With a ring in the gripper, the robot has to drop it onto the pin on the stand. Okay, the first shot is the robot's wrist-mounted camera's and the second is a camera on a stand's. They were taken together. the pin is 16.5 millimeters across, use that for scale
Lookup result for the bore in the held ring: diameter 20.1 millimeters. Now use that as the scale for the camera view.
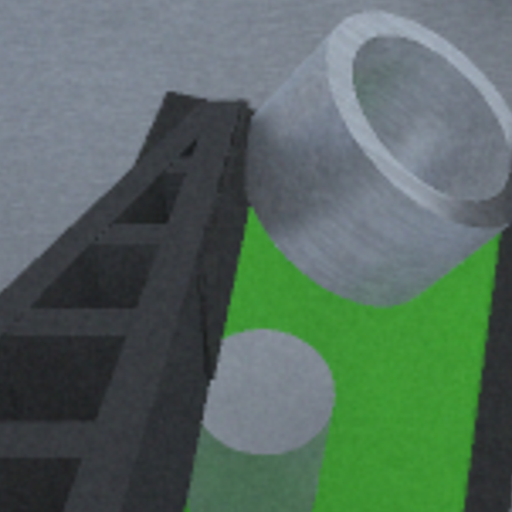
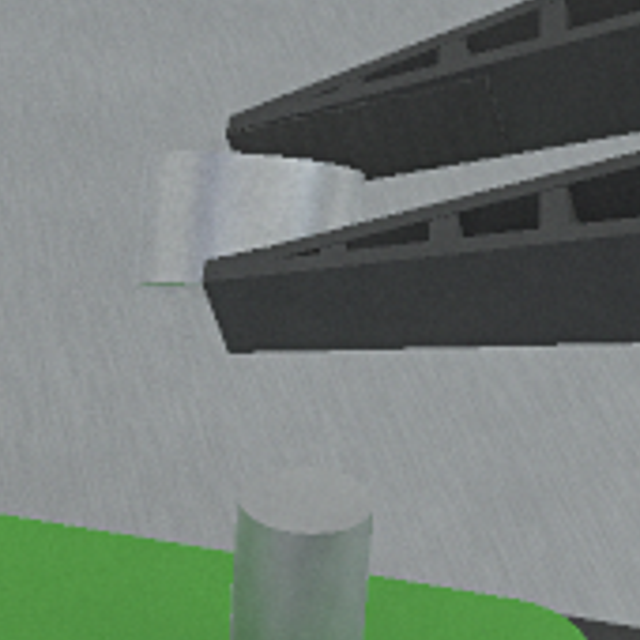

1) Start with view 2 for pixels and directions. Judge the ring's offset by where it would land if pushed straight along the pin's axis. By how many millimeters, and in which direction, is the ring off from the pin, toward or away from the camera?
6.5 mm away from the camera

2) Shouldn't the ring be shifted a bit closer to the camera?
Yes

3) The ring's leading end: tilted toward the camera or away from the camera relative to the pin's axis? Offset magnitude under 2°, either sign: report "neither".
toward

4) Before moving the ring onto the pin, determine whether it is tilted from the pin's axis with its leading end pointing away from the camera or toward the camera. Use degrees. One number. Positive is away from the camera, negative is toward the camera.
-29.2
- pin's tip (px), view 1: (263, 389)
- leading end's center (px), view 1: (341, 198)
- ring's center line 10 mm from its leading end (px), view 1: (398, 147)
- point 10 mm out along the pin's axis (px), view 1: (269, 339)
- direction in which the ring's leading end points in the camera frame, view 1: [-0.58, 0.57, 0.58]
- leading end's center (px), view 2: (243, 296)
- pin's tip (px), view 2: (306, 499)
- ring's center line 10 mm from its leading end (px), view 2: (250, 213)
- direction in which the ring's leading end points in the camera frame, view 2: [-0.07, 0.99, -0.08]
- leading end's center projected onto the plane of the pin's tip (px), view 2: (232, 469)
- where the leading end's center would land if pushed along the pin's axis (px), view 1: (320, 326)

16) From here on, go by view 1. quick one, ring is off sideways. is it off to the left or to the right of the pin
to the right

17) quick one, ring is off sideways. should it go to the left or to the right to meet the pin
to the left

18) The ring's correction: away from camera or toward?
Toward the camera.

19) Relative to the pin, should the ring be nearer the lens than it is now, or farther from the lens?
Nearer
